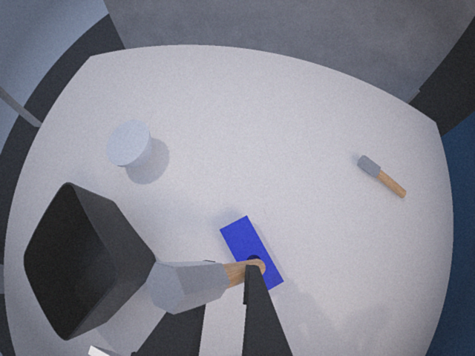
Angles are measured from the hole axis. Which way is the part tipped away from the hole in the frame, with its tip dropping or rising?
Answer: dropping
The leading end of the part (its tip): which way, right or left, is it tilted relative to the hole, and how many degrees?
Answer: Right, 25°
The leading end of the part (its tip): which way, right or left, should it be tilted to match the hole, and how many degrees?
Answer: Left, 25°
